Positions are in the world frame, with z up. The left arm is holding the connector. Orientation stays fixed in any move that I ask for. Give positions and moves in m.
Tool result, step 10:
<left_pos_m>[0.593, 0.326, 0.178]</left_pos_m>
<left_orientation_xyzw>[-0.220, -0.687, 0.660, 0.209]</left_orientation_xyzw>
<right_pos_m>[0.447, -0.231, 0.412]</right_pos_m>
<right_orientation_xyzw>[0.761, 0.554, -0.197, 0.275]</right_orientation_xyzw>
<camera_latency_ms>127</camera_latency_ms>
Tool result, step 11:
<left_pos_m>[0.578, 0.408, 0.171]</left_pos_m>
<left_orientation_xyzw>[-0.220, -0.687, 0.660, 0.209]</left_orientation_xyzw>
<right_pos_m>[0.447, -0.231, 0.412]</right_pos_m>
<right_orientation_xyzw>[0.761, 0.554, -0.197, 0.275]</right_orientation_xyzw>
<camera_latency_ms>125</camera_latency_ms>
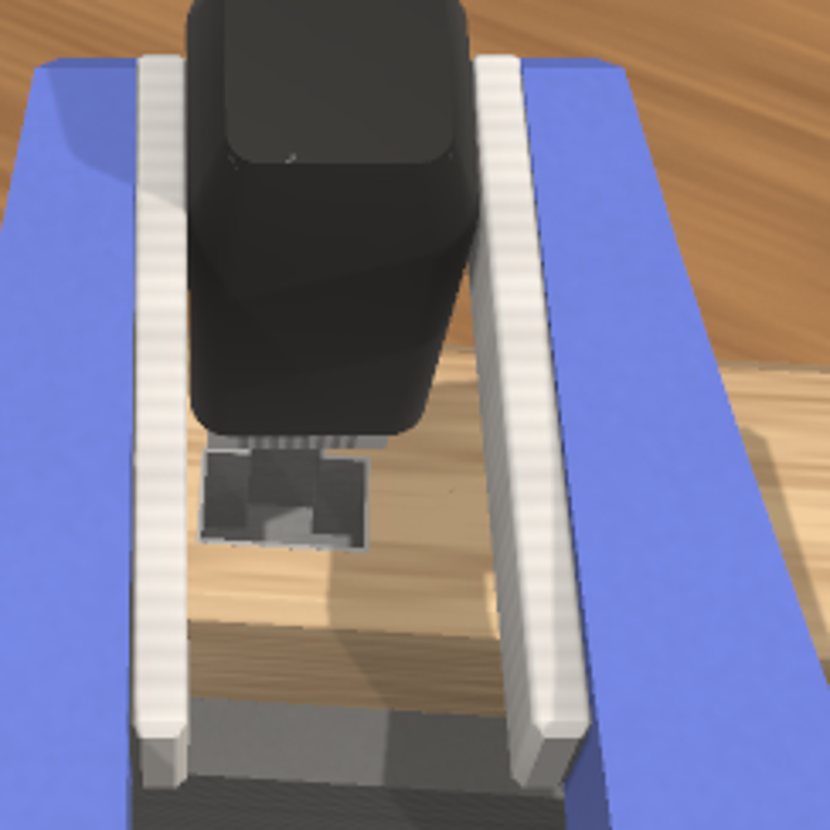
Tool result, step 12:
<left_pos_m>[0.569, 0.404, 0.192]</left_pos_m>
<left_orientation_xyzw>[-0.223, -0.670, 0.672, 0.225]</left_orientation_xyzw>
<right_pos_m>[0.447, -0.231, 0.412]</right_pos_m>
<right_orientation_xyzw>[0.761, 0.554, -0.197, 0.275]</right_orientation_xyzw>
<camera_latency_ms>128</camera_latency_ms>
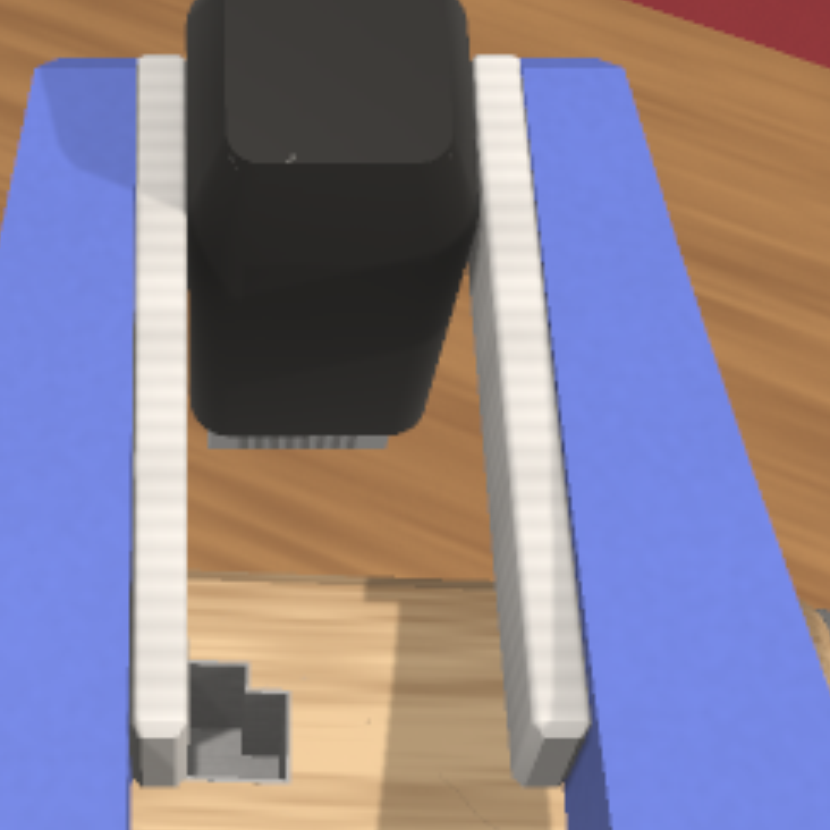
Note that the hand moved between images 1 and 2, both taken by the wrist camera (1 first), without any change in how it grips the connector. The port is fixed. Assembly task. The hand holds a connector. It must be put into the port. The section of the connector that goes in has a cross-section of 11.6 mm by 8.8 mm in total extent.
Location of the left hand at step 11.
[0.578, 0.408, 0.171]
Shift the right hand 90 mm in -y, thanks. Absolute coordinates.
[0.447, -0.321, 0.412]
